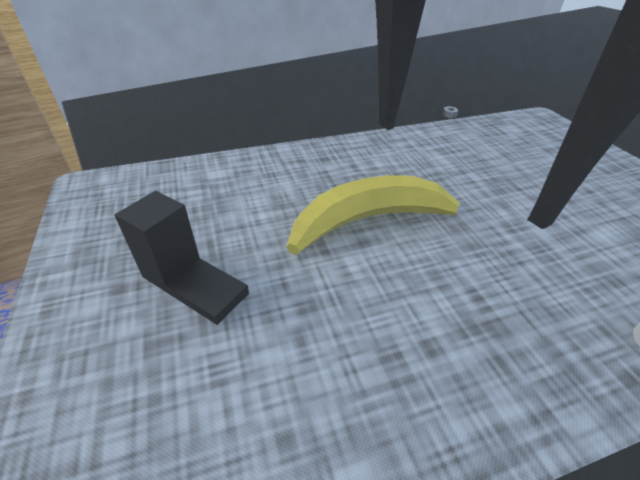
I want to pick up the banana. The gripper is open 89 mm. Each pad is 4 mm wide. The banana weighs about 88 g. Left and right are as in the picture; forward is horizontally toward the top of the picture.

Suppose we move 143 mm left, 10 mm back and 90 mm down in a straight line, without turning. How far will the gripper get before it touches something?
About 143 mm
